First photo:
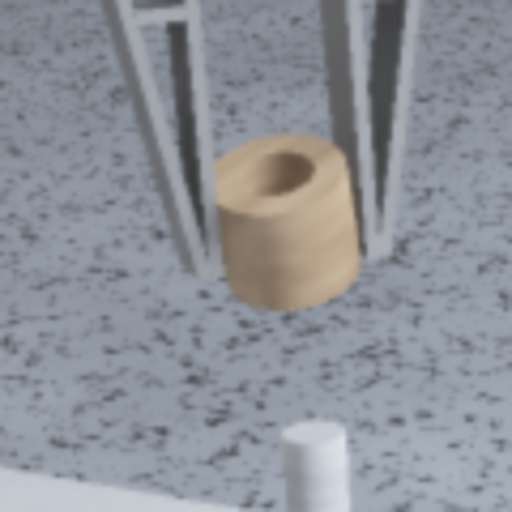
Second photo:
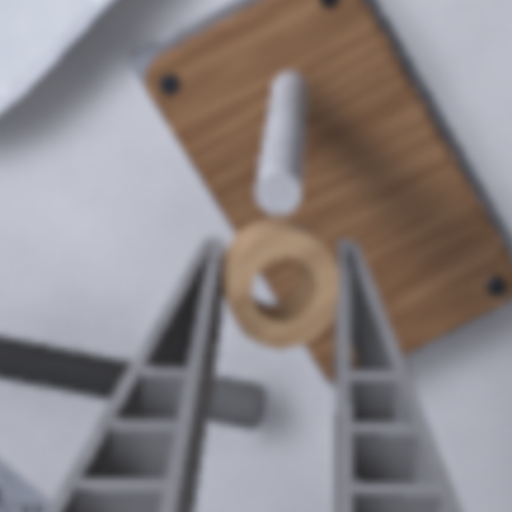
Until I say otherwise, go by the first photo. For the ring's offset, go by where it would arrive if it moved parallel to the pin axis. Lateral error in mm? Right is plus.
-1.1 mm
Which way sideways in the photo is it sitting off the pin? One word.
left
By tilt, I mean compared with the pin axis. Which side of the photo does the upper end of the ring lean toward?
The left.
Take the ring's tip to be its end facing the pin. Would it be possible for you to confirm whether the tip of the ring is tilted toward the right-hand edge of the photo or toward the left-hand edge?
It is tilted toward the right-hand edge.
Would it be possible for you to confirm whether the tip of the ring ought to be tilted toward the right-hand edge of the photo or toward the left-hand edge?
It ought to be tilted toward the left-hand edge.
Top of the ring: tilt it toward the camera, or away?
Away
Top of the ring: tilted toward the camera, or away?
Toward
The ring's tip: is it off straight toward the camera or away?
Away, by 18°.
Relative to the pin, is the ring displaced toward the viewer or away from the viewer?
Away from the viewer
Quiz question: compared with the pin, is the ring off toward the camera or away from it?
Away from it
